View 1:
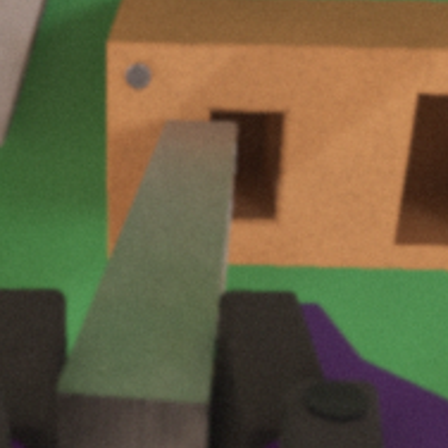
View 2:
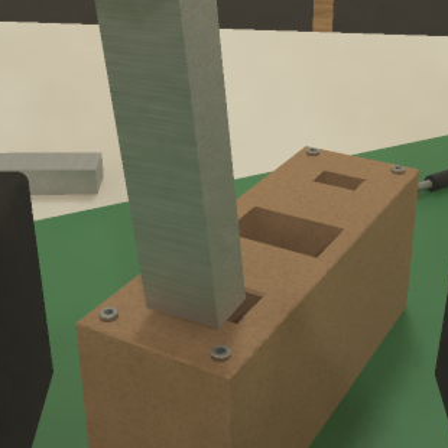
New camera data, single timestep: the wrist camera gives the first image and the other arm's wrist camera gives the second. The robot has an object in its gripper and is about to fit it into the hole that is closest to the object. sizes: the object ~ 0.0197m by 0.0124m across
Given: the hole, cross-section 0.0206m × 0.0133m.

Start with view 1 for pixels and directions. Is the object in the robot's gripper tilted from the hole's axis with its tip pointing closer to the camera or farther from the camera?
farther
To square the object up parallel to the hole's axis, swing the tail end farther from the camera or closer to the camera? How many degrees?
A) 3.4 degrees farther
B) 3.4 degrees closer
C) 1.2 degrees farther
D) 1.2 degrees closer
A
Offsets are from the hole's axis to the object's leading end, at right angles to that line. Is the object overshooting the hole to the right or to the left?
left
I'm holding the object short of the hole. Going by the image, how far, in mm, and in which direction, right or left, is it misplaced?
8 mm, left
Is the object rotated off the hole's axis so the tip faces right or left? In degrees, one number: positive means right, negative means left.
4.4
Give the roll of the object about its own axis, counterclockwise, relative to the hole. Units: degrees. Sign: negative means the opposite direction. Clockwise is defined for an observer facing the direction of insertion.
0.0
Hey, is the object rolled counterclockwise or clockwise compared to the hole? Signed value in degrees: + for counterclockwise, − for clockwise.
0.0
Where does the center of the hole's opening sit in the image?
(244, 168)
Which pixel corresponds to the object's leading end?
(199, 175)
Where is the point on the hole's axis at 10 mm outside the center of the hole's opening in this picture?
(247, 187)
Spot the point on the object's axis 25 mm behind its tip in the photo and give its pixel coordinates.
(189, 221)
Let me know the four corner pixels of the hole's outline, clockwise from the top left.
(210, 111), (285, 113), (275, 221), (205, 219)
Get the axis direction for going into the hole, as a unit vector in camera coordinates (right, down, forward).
[0.04, -0.47, 0.88]
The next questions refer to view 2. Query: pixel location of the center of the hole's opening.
(212, 295)
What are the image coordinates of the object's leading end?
(196, 303)
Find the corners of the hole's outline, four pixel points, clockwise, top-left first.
(162, 297), (191, 272), (262, 294), (235, 321)
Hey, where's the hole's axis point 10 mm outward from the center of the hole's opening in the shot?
(211, 260)
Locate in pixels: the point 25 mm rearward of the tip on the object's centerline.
(183, 211)
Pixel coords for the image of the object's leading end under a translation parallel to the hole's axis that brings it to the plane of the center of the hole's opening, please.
(196, 313)
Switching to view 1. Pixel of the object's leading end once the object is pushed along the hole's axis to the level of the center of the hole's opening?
(199, 170)
